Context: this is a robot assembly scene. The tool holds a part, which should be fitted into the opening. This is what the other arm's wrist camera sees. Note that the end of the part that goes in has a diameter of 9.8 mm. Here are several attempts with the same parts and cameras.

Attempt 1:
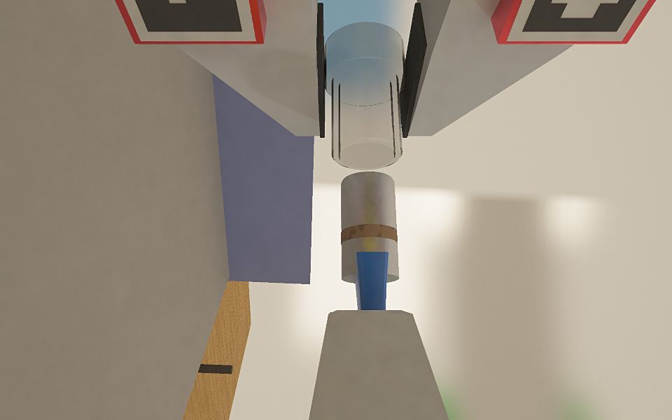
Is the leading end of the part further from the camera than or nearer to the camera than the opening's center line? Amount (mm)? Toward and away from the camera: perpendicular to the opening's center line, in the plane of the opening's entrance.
0.0 mm

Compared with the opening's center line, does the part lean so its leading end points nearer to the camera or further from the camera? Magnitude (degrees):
0°

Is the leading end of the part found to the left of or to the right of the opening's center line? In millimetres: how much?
0.0 mm

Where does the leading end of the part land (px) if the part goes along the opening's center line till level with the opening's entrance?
(366, 156)

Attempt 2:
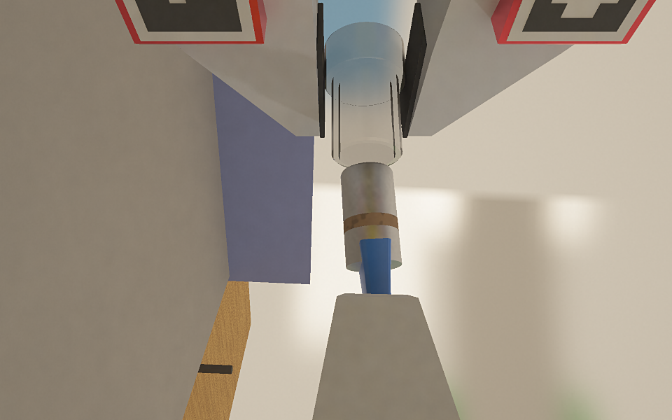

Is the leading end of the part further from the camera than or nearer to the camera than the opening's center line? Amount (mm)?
1.5 mm further

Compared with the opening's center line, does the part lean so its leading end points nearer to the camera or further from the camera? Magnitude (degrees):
0°

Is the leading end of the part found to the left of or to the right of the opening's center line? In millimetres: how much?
0.2 mm left

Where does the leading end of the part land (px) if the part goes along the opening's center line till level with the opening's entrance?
(366, 159)

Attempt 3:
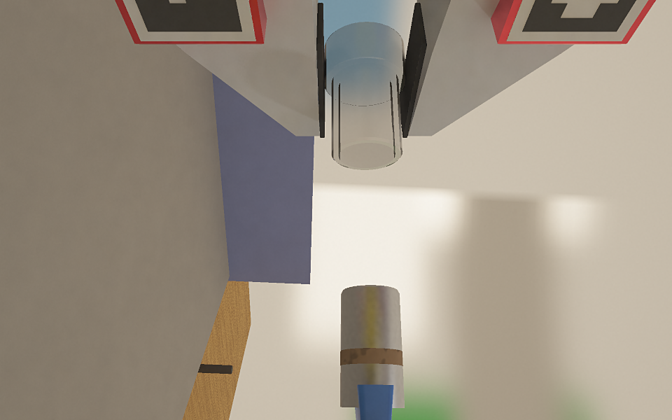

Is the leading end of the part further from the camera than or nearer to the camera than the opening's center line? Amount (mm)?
0.1 mm nearer

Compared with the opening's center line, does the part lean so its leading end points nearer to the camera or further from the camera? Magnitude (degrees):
4° further

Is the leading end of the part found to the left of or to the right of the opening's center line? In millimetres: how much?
0.1 mm left

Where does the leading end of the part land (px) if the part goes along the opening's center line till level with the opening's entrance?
(366, 155)
